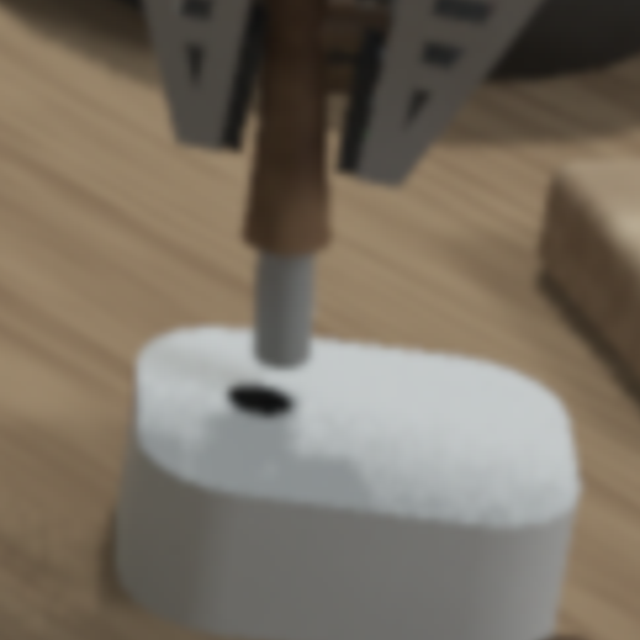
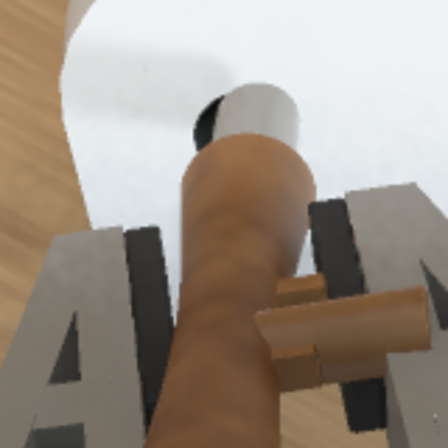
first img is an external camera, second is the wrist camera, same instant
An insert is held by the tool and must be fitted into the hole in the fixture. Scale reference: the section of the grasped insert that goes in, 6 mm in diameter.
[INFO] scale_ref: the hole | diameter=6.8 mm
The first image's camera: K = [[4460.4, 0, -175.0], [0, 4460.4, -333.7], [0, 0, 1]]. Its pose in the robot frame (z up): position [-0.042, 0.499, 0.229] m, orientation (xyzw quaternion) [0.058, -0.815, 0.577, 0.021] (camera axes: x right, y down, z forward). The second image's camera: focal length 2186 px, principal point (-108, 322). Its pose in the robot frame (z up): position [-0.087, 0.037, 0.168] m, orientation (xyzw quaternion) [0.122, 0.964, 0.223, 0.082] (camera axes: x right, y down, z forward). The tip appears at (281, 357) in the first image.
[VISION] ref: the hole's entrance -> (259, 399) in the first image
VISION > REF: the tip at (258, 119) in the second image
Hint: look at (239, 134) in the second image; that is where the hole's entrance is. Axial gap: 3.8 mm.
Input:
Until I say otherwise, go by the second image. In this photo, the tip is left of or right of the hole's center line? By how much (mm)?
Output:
right, 1.5 mm
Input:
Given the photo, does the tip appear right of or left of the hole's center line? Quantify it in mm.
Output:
right, 1.5 mm
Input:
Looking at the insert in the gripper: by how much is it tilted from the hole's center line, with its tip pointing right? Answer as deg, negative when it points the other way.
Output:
6
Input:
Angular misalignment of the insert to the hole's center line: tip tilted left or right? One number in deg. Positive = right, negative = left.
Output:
6
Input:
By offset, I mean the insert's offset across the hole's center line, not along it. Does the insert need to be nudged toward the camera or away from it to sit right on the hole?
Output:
Away from it
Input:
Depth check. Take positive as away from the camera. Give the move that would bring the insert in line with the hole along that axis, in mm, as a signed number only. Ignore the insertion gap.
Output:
+2.5
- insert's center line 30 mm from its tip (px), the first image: (293, 83)
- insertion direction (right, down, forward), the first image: [-0.10, 0.94, 0.33]
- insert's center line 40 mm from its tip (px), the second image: (221, 390)
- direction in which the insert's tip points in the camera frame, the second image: [0.20, -0.46, 0.87]
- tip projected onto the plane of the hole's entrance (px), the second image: (255, 100)
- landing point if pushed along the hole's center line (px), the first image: (276, 390)
